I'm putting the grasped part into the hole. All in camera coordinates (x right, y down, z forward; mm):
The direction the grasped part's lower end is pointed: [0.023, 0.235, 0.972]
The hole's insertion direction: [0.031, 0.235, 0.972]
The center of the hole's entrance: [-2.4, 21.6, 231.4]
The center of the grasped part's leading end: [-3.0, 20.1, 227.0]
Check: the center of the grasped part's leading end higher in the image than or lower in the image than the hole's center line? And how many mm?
Higher, 0.4 mm
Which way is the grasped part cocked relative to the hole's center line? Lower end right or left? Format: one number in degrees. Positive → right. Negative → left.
0
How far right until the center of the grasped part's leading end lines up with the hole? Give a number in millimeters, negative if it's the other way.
0.4
